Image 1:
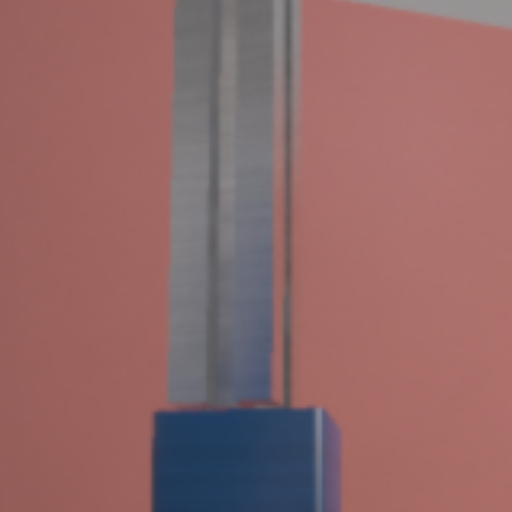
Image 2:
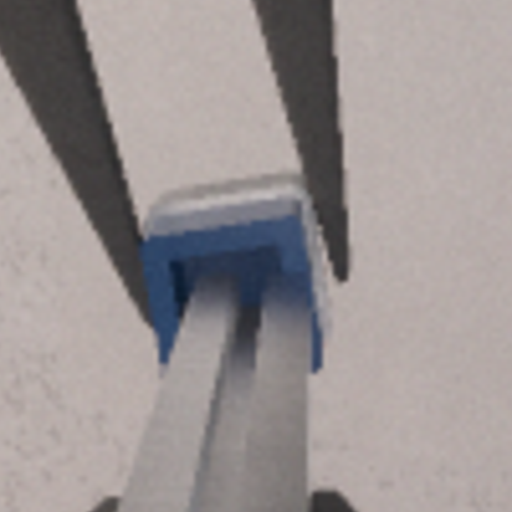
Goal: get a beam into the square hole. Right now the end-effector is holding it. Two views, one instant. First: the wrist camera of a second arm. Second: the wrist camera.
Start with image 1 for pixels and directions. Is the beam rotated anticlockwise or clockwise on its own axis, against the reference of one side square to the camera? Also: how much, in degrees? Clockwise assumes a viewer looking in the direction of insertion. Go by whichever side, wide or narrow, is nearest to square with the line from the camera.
clockwise, 18°
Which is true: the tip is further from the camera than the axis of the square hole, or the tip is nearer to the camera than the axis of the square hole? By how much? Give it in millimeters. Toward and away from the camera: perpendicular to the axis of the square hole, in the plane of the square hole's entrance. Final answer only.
further, 3.5 mm
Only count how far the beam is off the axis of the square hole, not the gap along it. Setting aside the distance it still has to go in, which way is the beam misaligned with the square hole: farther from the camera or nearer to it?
Farther
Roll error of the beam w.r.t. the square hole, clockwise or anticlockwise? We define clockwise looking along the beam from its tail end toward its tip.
clockwise
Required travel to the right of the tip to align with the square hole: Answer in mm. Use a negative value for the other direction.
+2.1
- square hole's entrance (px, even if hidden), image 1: (251, 421)
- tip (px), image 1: (236, 410)
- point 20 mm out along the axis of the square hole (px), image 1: (252, 279)
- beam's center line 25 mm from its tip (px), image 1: (238, 238)
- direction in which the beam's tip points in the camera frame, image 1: [0.00, 0.99, -0.15]
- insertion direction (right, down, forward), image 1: [0.00, 0.99, -0.15]
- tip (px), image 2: (254, 327)
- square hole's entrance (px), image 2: (232, 306)
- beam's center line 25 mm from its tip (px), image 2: (249, 367)
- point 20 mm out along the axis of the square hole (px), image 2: (226, 335)
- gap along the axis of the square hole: 2.1 mm
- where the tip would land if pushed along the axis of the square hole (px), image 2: (255, 324)
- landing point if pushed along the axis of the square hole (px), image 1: (236, 424)
